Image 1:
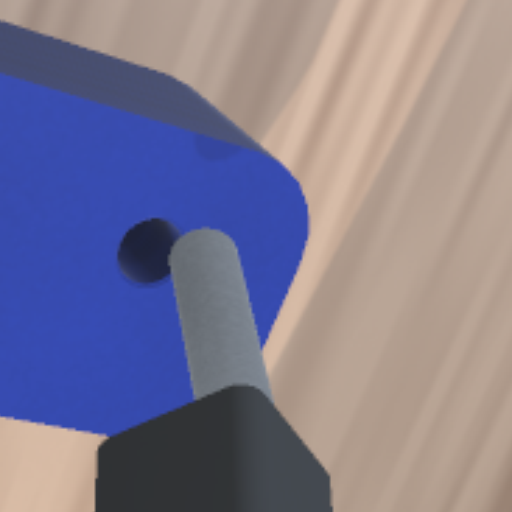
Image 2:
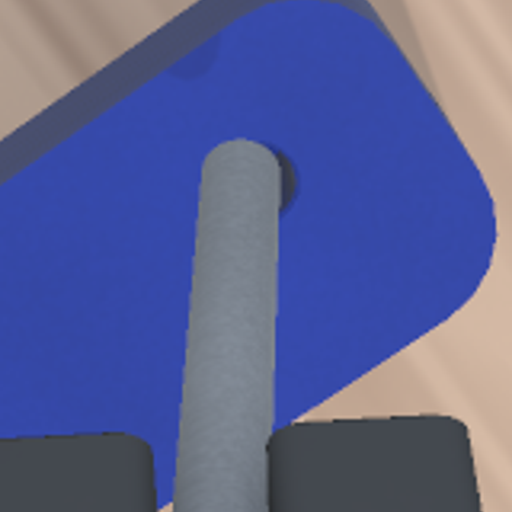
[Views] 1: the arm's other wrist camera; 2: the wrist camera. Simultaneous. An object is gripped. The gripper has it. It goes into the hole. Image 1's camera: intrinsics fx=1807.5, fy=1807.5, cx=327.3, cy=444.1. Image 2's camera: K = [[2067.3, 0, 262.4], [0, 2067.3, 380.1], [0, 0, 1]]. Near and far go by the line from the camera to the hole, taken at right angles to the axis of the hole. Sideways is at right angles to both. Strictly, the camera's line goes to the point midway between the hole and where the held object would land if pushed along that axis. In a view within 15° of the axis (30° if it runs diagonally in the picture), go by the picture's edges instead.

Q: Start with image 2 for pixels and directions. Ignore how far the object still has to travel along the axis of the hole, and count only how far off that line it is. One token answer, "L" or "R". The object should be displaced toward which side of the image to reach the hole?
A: R
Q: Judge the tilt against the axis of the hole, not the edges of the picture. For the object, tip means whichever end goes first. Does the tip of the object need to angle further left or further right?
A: Further left
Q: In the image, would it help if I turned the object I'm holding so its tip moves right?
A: No
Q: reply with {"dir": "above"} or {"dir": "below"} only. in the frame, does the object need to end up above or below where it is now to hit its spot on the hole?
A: {"dir": "below"}
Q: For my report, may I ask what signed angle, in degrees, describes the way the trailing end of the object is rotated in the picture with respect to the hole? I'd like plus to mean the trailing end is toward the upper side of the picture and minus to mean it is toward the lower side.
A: -18°
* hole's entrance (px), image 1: x=152, y=252
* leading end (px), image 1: x=203, y=258
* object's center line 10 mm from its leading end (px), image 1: x=216, y=320
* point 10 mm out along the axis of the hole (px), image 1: x=195, y=298
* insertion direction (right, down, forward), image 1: [-0.45, -0.48, 0.75]
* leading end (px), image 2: x=241, y=173
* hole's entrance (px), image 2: x=255, y=183
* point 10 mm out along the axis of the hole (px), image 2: x=261, y=214
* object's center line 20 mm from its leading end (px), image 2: x=232, y=321
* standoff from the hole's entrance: 8.1 mm
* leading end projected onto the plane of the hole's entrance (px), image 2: x=237, y=150
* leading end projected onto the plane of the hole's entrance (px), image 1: x=168, y=222
